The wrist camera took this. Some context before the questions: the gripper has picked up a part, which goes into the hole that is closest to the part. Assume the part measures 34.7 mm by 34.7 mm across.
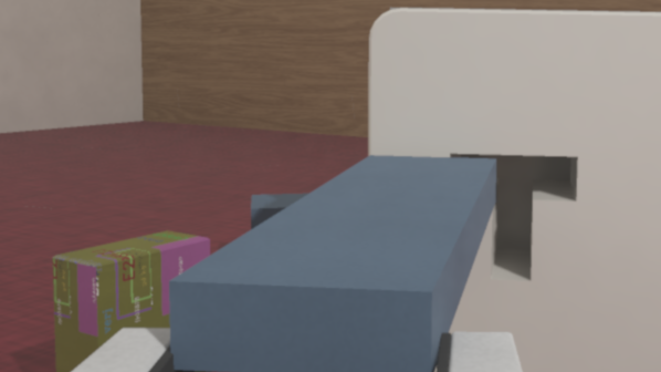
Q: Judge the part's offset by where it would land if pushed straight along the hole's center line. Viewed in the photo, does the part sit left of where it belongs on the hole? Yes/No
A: Yes
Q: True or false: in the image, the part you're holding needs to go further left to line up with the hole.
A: False
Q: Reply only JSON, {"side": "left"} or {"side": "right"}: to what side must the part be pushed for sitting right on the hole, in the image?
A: {"side": "right"}
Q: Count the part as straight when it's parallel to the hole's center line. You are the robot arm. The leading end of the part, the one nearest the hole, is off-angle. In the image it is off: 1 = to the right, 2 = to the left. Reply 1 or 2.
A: 1
